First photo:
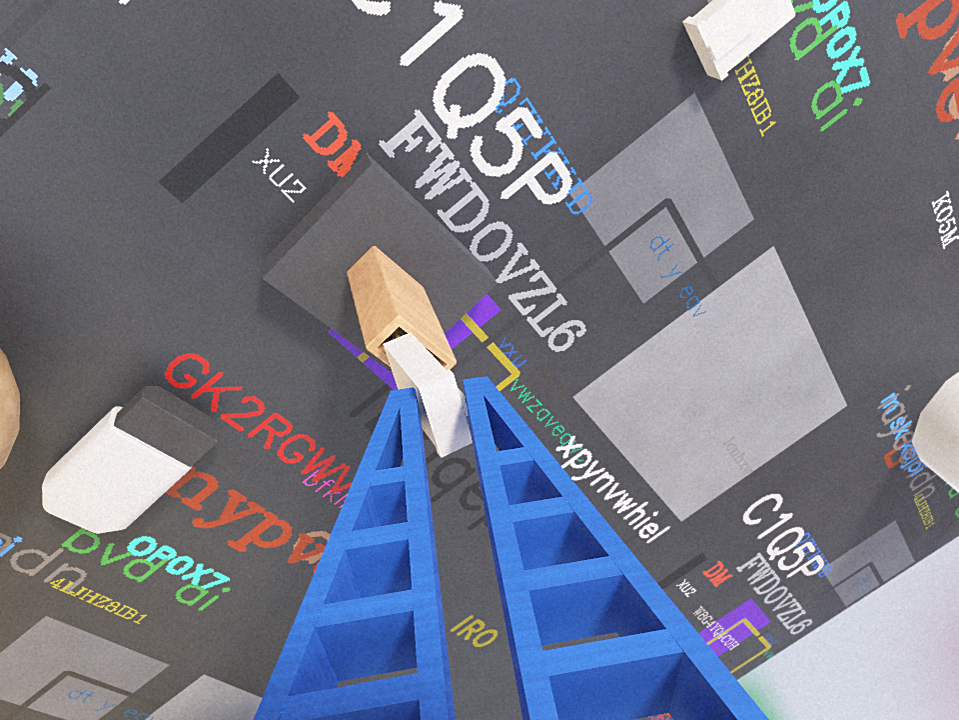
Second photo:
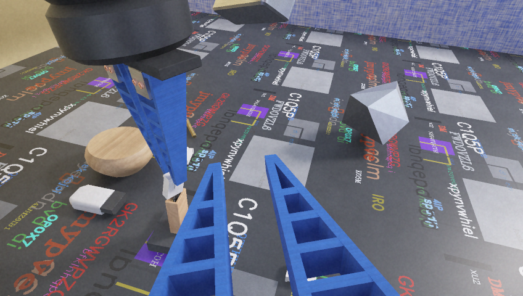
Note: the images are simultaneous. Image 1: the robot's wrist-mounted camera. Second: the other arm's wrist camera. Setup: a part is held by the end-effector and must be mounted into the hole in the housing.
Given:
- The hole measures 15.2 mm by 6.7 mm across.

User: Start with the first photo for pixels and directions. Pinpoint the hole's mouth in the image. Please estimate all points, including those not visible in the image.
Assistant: (412, 356)
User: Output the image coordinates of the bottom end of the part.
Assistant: (406, 366)
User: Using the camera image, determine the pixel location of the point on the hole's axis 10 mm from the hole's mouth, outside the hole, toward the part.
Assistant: (421, 381)
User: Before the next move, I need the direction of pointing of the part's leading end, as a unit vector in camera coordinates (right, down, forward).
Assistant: [-0.42, -0.39, 0.82]
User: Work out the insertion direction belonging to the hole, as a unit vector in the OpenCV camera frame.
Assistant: [-0.27, -0.53, 0.80]
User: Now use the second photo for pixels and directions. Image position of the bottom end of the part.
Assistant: (172, 193)
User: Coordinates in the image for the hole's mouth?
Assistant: (175, 194)
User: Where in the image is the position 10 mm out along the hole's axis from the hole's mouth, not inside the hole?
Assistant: (174, 185)
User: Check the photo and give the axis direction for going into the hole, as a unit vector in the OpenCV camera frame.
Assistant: [-0.05, 0.80, 0.59]
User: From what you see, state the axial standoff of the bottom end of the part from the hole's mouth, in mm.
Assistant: 1 mm
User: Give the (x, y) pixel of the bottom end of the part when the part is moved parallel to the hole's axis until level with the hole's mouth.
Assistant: (172, 194)
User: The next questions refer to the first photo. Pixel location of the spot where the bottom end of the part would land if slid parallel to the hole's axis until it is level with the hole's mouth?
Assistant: (404, 363)
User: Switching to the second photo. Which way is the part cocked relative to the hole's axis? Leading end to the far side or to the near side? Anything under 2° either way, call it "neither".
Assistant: far side
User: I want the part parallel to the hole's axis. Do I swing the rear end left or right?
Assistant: left
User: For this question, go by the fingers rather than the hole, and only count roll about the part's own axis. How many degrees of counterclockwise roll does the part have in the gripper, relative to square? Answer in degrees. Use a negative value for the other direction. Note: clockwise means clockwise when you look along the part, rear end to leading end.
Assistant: +7
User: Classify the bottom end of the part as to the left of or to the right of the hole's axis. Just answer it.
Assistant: left
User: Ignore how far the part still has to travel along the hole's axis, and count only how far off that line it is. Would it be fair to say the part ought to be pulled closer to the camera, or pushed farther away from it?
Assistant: pulled
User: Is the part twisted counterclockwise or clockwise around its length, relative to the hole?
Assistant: clockwise
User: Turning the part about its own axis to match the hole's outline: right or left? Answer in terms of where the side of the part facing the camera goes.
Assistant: right
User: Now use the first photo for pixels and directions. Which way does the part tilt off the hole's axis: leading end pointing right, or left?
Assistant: left
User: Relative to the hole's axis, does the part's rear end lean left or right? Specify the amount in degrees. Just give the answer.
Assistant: right, 11°
